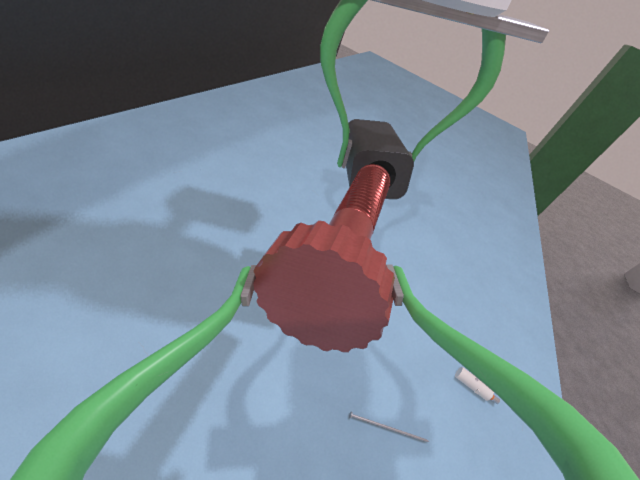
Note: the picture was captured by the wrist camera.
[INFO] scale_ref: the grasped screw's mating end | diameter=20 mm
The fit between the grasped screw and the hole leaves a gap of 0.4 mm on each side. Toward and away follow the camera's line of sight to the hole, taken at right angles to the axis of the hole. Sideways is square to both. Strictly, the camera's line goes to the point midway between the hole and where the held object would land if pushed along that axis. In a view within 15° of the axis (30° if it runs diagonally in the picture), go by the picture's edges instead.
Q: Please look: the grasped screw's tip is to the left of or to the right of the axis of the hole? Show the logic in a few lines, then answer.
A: Tip at (373, 180), hole at (378, 176)
Gap along the axis ≈ 14.6 mm
Pushed straight in, it lands at (370, 170)
Its miss has a component of 6.5 px left
Scale that way ≈ 1.67 px/mm
Offset = 6.5 / 1.67 = 3.9 mm
So: left
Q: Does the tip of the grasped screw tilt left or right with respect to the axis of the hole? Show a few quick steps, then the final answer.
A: Tip at (373, 180)
50 mm back along its center line: (352, 224)
If it were straight, that would be at (387, 225)
The difference has a component of 32.4 px left
At about 2.24 px/mm, that's 32.4 / 2.24 = 14.5 mm
Its rear end leans asin(14.5 / 50) = 17° that way, so its tip points right
So: right
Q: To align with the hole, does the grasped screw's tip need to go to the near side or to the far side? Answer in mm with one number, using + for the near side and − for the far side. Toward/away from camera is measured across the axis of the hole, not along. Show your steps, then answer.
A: Tip at (373, 180), hole at (378, 176)
Gap along the axis ≈ 14.6 mm
Pushed straight in, it lands at (370, 170)
Its miss has a component of 8.9 px to the near side
Scale that way ≈ 1.5 px/mm
Offset = 8.9 / 1.5 = 5.9 mm
So: -5.9
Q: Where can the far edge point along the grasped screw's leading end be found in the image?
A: (377, 194)
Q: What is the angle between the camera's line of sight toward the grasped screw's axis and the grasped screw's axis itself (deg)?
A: 26°
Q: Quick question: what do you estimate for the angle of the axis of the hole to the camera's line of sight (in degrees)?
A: 25°
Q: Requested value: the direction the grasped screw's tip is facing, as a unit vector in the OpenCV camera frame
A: [0.31, -0.54, 0.78]
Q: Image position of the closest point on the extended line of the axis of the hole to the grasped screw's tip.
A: (382, 186)
